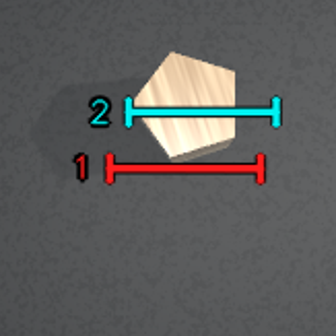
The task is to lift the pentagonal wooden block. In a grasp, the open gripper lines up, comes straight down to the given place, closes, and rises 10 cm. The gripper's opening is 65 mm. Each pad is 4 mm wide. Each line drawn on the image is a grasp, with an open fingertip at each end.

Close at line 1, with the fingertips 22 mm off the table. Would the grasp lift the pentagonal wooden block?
No.
